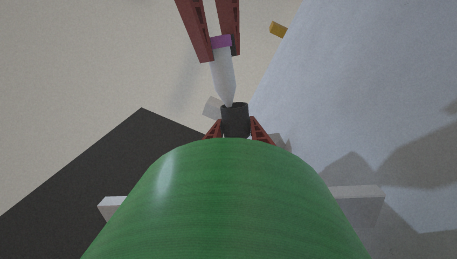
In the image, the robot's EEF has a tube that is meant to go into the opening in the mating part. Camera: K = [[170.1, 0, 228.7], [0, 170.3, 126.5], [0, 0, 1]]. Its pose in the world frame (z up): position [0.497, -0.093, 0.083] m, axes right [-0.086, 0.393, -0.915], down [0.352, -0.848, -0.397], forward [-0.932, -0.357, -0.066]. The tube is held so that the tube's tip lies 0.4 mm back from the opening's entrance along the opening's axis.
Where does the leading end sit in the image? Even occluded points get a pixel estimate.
(229, 106)
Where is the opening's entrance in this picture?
(233, 105)
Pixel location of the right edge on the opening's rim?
(246, 103)
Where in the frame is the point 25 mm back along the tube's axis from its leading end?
(223, 76)
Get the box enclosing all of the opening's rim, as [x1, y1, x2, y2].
[221, 102, 246, 108]
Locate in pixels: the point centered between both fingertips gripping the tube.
(220, 59)
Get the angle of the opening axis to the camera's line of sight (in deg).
77
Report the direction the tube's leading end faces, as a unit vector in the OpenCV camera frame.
[0.18, 0.90, 0.39]
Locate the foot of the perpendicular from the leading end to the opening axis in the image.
(233, 104)
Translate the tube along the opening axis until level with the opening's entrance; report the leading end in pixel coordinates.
(229, 107)
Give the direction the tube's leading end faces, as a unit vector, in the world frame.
[-0.06, -0.83, -0.55]
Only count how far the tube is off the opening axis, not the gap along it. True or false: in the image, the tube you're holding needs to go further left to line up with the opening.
False
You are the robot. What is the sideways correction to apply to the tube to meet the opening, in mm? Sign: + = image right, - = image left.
+4 mm
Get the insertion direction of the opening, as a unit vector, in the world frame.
[0.00, -0.87, -0.50]
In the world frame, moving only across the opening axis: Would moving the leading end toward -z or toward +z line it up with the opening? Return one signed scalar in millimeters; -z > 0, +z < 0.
3
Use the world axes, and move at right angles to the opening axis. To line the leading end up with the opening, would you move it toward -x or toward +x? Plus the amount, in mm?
Unclear from this view: probably between 18 mm -x and 2 mm -x. I'd look again from closer, or from another side.
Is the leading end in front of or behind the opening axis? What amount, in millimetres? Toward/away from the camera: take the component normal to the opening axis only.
Unclear from this view: probably between 18 mm in front and 2 mm in front. I'd look again from closer, or from another side.
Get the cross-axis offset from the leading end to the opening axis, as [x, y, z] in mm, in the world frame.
[-5.3, 1.8, -3.2]
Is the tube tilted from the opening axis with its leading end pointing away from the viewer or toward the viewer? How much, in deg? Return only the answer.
3° away
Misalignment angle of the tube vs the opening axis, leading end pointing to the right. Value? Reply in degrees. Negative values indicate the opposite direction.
4
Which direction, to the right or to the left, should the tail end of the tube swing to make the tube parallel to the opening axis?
right
